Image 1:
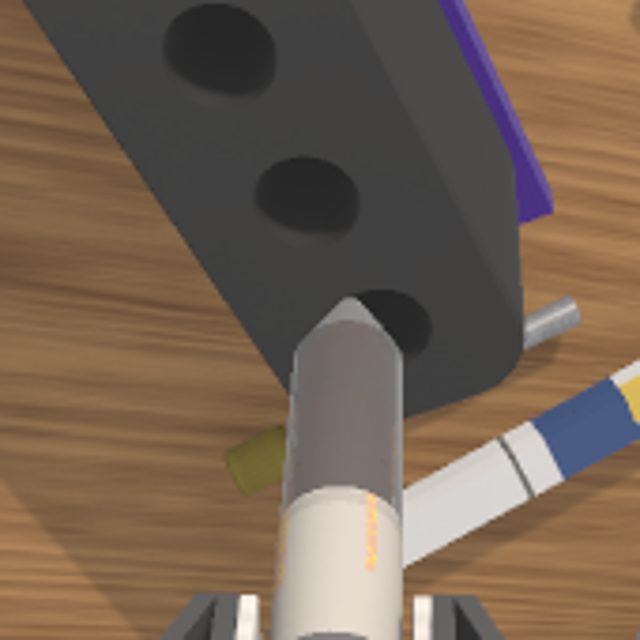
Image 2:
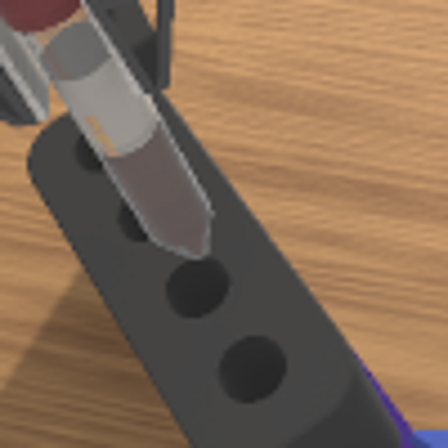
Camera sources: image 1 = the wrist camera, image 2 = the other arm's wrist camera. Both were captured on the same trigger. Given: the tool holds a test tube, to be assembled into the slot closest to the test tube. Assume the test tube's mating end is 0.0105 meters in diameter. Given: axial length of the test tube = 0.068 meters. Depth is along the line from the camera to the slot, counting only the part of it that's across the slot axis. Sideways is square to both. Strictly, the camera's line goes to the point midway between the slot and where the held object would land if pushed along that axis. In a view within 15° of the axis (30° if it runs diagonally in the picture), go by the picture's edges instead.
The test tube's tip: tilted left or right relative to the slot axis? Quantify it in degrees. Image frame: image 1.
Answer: 0°
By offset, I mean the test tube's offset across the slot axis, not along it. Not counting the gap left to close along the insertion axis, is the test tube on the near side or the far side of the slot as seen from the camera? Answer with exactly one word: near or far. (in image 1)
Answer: far
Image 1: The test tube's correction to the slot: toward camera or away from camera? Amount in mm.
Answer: Toward camera, 2.3 mm.
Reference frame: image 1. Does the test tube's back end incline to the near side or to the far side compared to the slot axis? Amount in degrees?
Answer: near side, 4°
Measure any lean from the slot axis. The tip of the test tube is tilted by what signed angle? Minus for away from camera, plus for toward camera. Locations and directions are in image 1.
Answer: -4°
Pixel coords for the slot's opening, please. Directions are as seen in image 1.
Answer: (306, 203)
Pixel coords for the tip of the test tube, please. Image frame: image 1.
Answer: (350, 308)
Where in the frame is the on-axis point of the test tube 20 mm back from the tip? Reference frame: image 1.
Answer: (345, 434)
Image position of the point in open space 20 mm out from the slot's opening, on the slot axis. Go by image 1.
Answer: (295, 323)
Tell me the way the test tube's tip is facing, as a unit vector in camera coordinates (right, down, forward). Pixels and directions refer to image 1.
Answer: [0.01, -0.68, 0.74]
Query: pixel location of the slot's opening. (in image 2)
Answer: (197, 287)
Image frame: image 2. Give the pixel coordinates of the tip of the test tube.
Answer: (199, 253)
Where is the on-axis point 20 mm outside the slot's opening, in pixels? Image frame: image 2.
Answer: (155, 227)
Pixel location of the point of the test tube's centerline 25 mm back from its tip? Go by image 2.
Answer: (143, 160)
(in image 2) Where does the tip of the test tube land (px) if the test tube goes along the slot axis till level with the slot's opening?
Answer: (227, 294)
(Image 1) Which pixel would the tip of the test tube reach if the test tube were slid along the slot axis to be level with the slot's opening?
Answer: (355, 225)
